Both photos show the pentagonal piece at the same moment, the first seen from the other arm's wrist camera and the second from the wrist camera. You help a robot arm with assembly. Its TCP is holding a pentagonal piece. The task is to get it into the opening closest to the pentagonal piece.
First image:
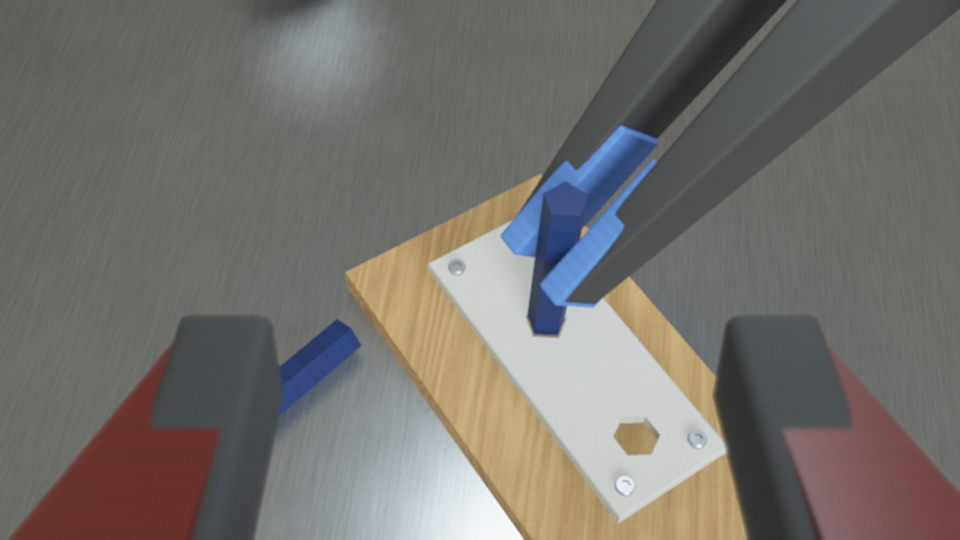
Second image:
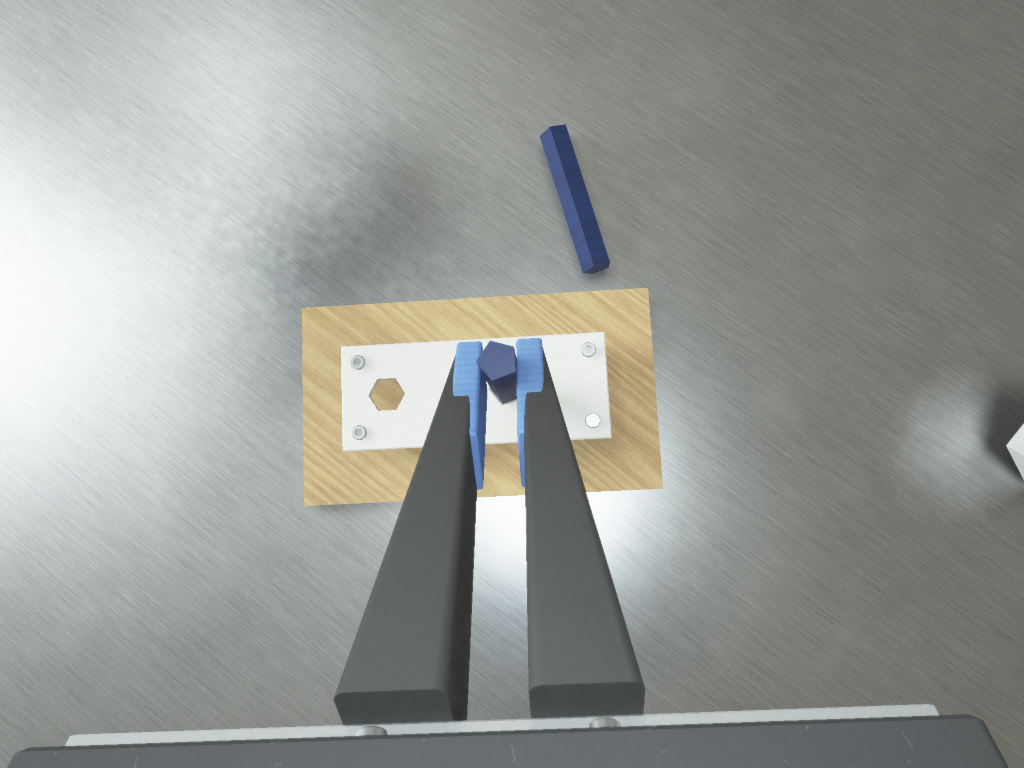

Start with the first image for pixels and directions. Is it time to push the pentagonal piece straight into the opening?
Yes. It's lined up and straight, so push it straight in.
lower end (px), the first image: [546, 320]
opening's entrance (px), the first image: [545, 321]
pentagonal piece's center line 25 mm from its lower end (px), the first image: [555, 266]
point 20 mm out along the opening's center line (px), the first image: [553, 278]
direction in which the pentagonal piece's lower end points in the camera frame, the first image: [-0.03, 0.55, 0.83]
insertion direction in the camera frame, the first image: [-0.04, 0.55, 0.83]
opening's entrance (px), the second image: [507, 387]
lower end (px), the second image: [507, 388]
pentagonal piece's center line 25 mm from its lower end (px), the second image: [503, 376]
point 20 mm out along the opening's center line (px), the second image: [503, 379]
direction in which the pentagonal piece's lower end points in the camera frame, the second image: [0.04, 0.14, 0.99]
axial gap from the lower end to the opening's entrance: 0.2 mm
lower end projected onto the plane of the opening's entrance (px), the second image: [507, 388]
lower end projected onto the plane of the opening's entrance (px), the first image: [546, 321]

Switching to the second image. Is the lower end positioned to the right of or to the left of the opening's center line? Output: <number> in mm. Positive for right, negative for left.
0.0
